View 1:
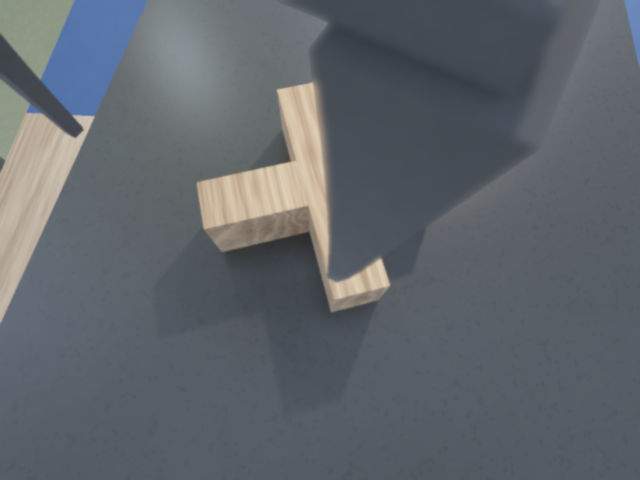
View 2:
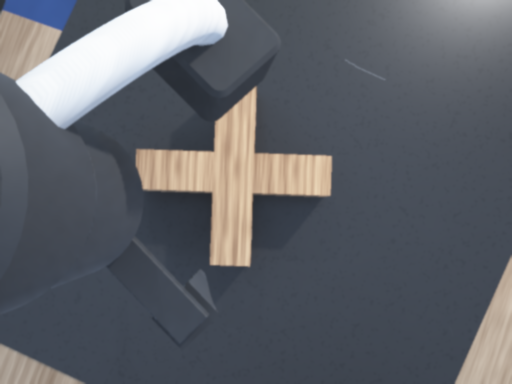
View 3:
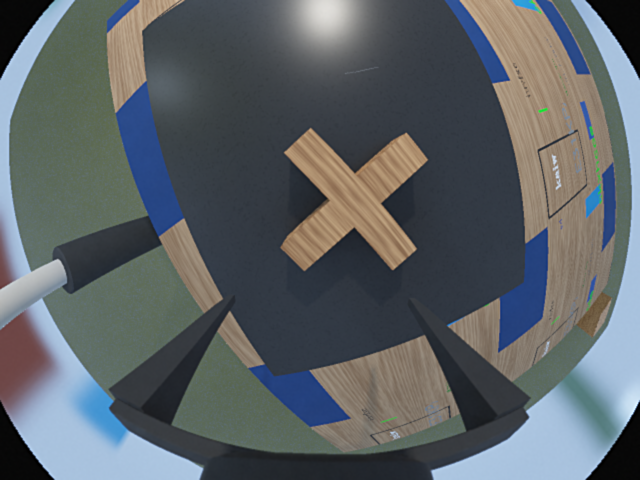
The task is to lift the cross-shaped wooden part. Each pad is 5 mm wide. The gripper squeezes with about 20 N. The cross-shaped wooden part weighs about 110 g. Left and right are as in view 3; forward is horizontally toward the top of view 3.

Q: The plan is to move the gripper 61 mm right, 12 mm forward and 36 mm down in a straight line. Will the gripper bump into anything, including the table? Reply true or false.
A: false
